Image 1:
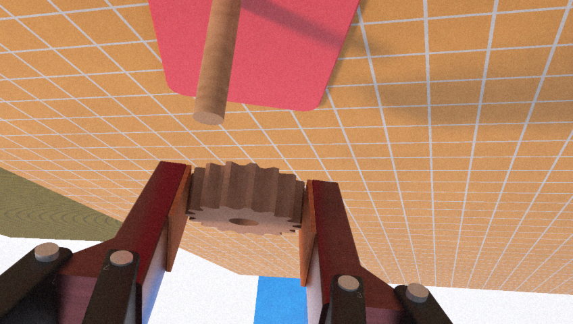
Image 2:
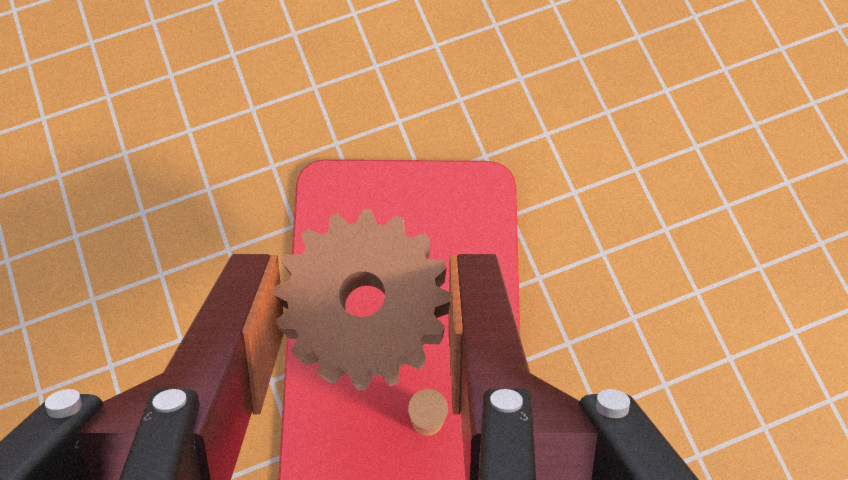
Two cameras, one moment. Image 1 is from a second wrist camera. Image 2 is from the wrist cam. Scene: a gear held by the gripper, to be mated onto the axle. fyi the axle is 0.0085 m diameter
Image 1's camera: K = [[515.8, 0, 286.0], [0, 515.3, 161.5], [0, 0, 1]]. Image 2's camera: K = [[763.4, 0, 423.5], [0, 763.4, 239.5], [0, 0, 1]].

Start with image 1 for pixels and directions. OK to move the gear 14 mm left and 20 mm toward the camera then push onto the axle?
Yes. It's already straight, so go ahead.
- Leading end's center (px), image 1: (248, 181)
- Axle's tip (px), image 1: (208, 118)
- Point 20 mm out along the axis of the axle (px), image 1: (196, 188)
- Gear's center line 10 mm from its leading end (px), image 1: (244, 213)
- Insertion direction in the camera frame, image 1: [0.09, -0.94, 0.34]
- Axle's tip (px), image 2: (428, 408)
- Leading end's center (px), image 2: (366, 306)
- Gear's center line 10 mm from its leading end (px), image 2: (363, 296)
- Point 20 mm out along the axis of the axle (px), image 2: (428, 401)
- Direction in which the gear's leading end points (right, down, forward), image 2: [0.00, 0.28, 0.96]
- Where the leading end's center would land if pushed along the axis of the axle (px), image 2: (369, 315)
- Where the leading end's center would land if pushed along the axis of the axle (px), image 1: (252, 150)

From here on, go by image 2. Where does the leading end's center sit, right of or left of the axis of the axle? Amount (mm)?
Left, 13 mm

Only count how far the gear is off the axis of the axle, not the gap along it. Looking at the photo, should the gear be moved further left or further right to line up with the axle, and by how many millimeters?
Further right, 13 mm
